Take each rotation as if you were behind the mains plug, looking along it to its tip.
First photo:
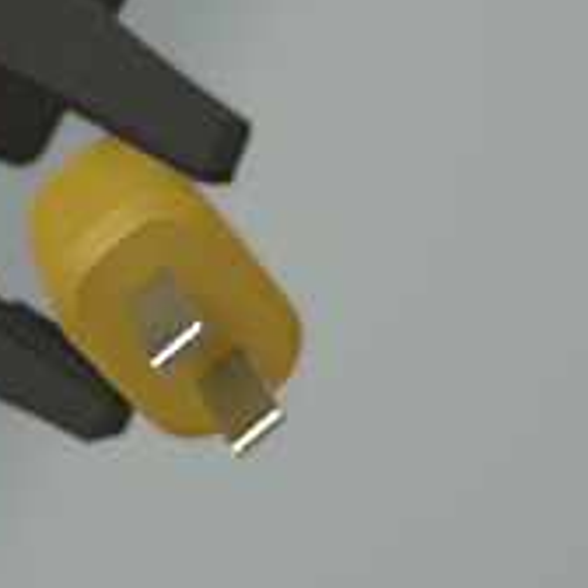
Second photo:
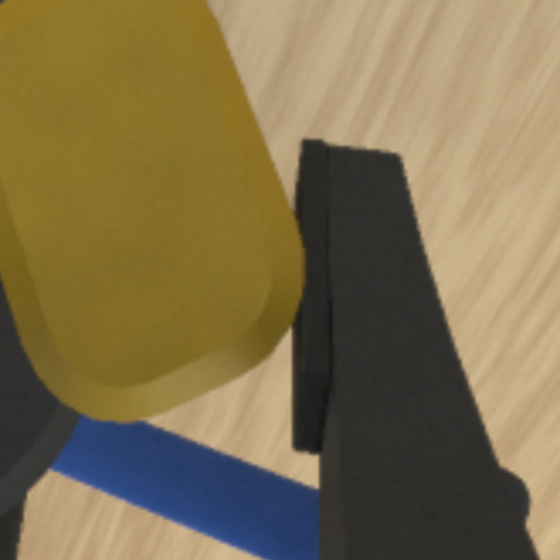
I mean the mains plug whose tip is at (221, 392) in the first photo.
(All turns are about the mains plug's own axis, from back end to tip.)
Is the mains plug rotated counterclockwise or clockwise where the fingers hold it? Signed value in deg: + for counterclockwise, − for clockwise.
+28

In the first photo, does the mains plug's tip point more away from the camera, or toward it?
toward

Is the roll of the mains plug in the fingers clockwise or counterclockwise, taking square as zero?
counterclockwise
